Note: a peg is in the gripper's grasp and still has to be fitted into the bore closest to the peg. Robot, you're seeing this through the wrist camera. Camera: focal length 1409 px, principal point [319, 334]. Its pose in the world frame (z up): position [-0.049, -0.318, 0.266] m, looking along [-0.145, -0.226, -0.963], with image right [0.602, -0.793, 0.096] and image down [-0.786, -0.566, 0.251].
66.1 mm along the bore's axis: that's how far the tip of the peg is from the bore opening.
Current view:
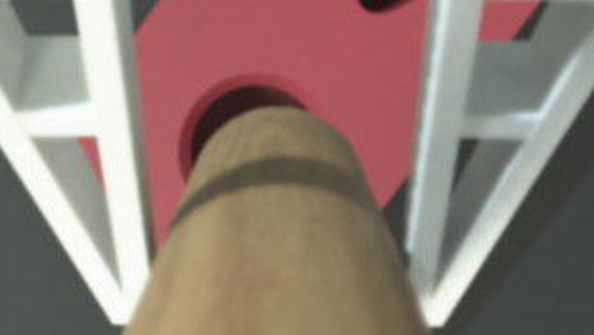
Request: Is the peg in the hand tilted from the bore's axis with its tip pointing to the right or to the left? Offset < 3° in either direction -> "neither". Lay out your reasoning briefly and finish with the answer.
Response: Tip at [278, 192]
50 mm back along its center line: [278, 282]
If it were straight, that would be at [319, 284]
The difference has a component of 40.8 px to the left
At about 11.96 px/mm, that's 40.8 / 11.96 = 3.4 mm
Its rear end leans asin(3.4 / 50) = 4° that way, so its tip points to the right
Final answer: Right
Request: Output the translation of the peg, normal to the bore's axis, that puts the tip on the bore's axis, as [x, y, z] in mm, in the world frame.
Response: [-2.4, -3.0, 0.0]
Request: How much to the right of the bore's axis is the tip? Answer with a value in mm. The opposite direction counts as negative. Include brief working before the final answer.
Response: Tip at [278, 192], bore at [257, 152]
Gap along the axis ≈ 66.1 mm
Pushed straight in, it lands at [251, 129]
Its miss has a component of 5.9 px to the left
Scale that way ≈ 6.13 px/mm
Offset = 5.9 / 6.13 = 1.0 mm
Final answer: -1.0
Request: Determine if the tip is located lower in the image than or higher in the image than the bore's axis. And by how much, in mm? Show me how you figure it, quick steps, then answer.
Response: Tip at [278, 192], bore at [257, 152]
Gap along the axis ≈ 66.1 mm
Pushed straight in, it lands at [251, 129]
Its miss has a component of 23.1 px toward the top of the picture
Scale that way ≈ 6.14 px/mm
Offset = 23.1 / 6.14 = 3.8 mm
Final answer: 3.8 mm higher
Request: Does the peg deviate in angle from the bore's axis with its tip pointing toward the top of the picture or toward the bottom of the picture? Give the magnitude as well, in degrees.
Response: 0°
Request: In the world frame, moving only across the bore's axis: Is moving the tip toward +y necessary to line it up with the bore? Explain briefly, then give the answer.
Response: Move to the right ≈ 1.0 mm, along [0.60, -0.80, 0.00]
Move toward the bottom of the picture ≈ 3.8 mm, along [-0.80, -0.60, 0.00]
y: 1.0 × -0.8 + 3.8 × -0.6 = -3.1 mm
Final answer: No
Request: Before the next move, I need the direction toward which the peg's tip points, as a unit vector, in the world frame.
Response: [0.04, -0.06, -1.00]
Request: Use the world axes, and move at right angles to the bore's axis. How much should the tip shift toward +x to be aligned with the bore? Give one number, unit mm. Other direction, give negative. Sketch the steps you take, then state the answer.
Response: Move to the right ≈ 1.0 mm, along [0.60, -0.80, 0.00]
Move toward the bottom of the picture ≈ 3.8 mm, along [-0.80, -0.60, 0.00]
x: 1.0 × 0.6 + 3.8 × -0.8 = -2.4 mm
Final answer: -2.4
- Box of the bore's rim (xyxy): [190, 85, 323, 218]
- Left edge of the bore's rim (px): [190, 153]
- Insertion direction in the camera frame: [-0.10, -0.25, 0.96]
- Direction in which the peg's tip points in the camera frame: [-0.03, -0.25, 0.97]
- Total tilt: 4°
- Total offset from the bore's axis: 3.9 mm
